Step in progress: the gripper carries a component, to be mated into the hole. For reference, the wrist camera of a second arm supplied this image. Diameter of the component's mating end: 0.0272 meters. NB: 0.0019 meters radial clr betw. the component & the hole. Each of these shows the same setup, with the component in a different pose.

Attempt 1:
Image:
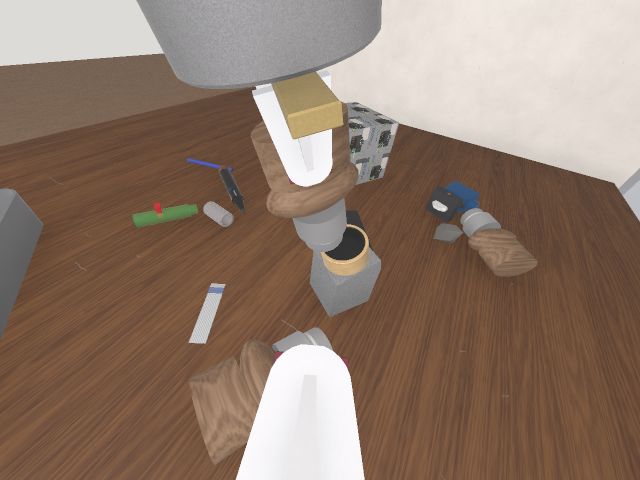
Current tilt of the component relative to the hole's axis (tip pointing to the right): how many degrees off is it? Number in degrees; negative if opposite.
-2

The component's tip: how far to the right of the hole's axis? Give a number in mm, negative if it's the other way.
-13.1

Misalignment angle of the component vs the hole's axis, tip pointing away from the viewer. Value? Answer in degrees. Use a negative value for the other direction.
-1

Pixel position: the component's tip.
(323, 237)

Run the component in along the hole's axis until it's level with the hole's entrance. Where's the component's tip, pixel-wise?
(326, 247)

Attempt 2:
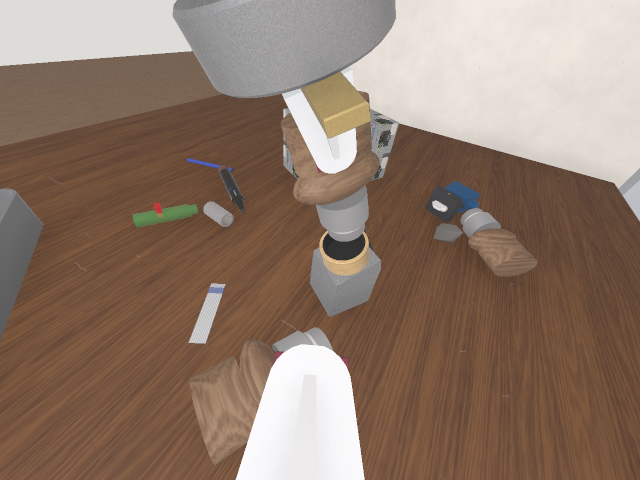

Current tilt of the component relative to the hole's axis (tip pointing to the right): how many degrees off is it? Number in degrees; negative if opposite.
+1

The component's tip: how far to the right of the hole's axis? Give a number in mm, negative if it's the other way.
+3.7

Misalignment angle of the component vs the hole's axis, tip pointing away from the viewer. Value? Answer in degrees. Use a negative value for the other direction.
-5

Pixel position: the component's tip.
(346, 228)

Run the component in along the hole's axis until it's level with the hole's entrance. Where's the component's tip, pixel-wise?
(347, 236)

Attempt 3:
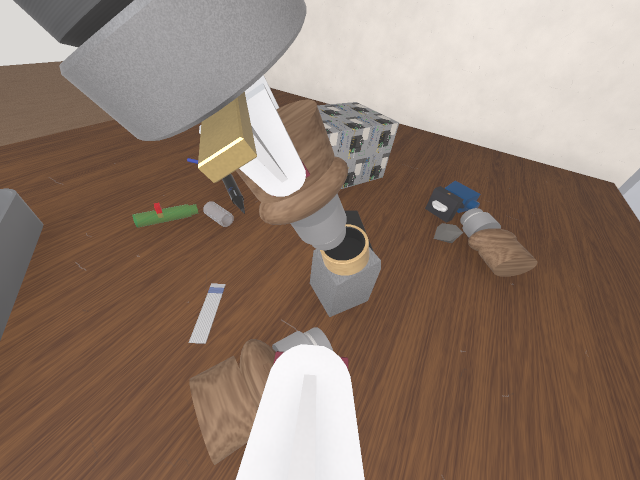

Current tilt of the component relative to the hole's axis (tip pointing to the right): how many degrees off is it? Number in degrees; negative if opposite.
+9

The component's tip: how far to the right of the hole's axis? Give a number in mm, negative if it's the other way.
-9.9

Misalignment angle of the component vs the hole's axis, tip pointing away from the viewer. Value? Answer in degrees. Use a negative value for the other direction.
+2

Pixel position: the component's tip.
(327, 234)

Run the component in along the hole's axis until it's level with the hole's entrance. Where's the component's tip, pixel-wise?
(330, 246)

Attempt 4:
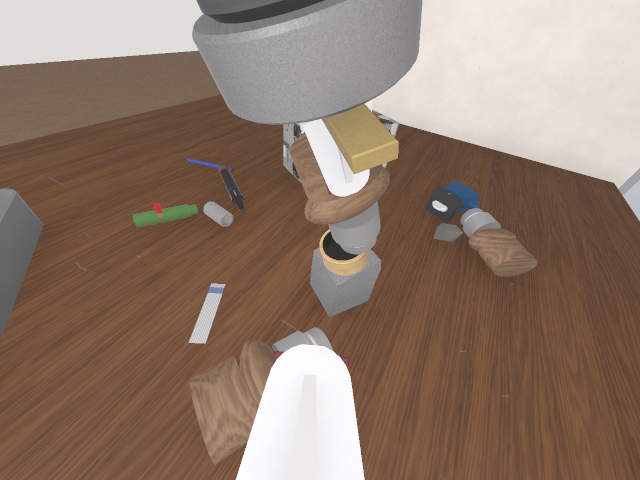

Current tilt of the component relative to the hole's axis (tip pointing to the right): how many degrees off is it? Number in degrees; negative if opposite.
+4

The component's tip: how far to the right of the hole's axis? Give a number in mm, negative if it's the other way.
+10.7

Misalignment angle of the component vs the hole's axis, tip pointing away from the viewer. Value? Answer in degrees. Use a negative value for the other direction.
-1

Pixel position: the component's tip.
(357, 239)

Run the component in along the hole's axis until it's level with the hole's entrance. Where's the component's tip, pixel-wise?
(358, 241)

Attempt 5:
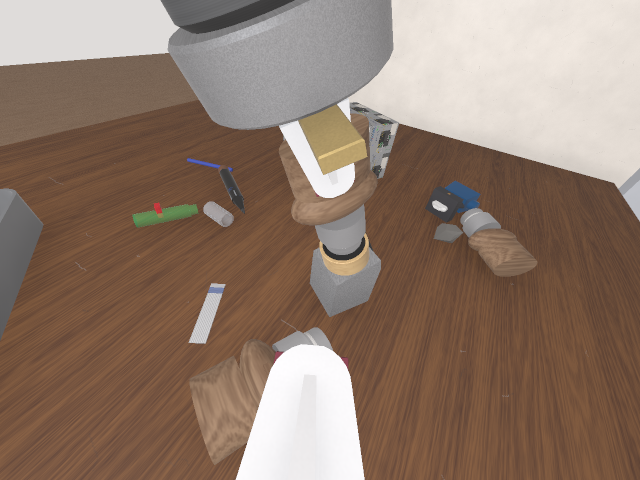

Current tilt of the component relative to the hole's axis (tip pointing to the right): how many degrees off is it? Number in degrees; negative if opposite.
0

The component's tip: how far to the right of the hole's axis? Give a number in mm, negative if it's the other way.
0.0

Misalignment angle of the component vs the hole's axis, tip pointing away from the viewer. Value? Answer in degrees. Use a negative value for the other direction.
0

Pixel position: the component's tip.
(343, 240)

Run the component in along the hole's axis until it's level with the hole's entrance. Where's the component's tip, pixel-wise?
(343, 242)

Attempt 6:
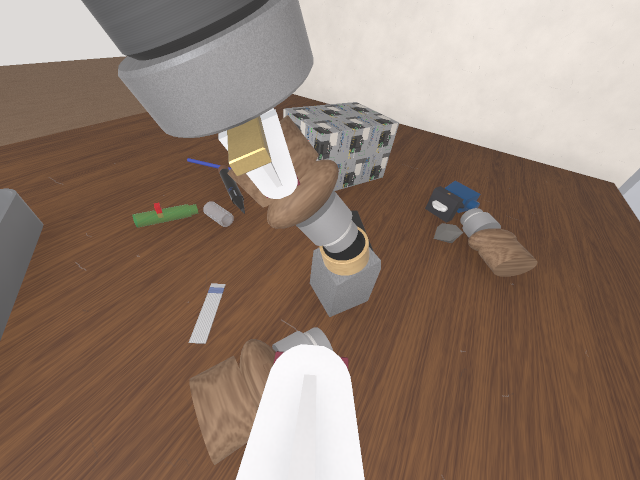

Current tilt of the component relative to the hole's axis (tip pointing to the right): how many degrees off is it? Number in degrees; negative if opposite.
+27

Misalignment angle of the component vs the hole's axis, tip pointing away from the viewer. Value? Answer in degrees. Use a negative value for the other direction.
-15

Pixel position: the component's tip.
(342, 238)

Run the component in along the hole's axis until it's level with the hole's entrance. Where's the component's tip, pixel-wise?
(343, 244)

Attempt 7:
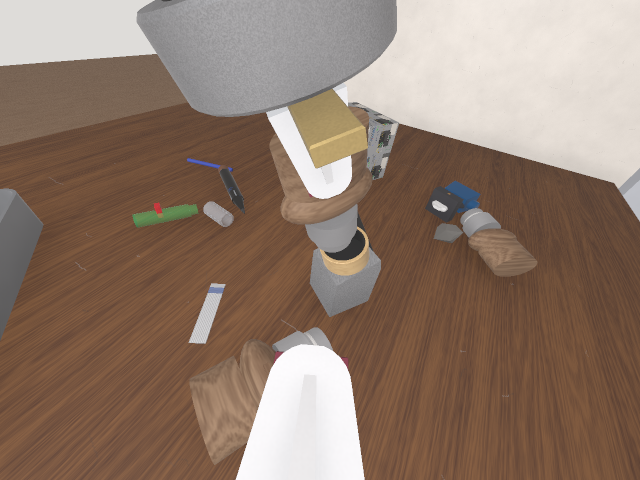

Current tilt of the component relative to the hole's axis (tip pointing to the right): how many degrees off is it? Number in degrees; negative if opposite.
-4

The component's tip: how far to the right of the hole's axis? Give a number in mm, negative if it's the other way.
-6.8

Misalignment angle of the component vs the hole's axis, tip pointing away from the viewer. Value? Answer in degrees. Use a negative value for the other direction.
+5

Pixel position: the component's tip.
(332, 237)

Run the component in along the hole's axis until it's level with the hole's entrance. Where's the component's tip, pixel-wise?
(334, 245)

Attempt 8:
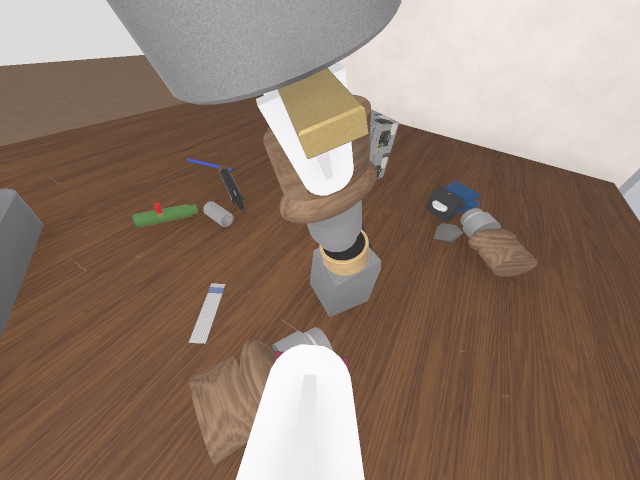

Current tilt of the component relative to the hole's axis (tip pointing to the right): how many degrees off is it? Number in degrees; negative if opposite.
-1

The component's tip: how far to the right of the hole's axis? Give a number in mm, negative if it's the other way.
-3.6

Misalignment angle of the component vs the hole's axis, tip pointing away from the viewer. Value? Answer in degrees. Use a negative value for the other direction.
+5

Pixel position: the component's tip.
(337, 235)

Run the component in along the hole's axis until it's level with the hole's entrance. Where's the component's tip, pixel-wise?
(340, 250)
